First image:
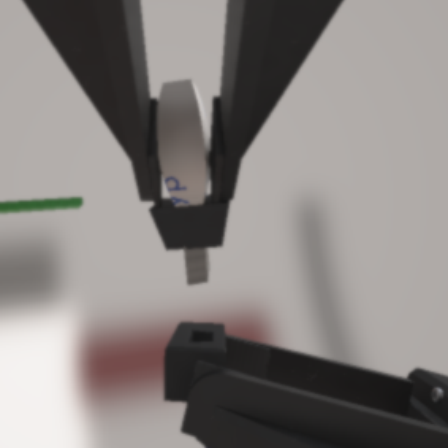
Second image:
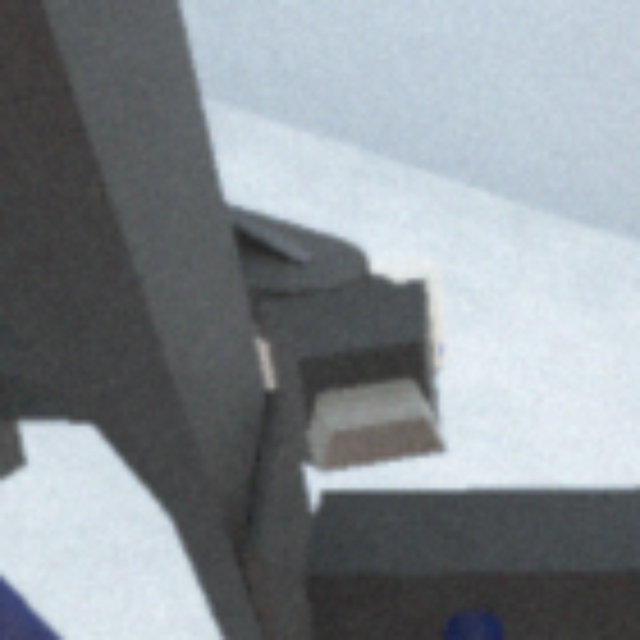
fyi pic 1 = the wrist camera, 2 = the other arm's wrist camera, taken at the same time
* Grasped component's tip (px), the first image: [199, 276]
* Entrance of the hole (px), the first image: [201, 335]
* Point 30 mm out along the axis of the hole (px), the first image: [201, 248]
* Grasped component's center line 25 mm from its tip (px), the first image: [192, 199]
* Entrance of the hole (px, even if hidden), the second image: [476, 541]
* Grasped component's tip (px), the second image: [382, 443]
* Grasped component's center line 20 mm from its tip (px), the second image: [359, 380]
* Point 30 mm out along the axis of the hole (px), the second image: [479, 406]
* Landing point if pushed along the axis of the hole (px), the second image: [368, 543]
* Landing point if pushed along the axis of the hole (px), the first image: [199, 344]
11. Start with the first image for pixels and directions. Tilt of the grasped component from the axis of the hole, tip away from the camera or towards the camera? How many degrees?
14° away
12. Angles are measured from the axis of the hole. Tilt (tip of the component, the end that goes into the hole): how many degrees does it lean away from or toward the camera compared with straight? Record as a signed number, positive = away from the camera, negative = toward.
14°
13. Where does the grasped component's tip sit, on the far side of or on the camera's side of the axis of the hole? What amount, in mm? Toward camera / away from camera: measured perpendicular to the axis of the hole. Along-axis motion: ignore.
12.6 mm to the camera's side
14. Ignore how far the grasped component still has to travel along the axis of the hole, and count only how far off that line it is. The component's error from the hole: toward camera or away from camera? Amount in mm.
Toward camera, 12.6 mm.
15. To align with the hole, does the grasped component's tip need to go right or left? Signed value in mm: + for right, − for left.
0.7
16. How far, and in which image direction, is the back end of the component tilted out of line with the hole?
6° to the left
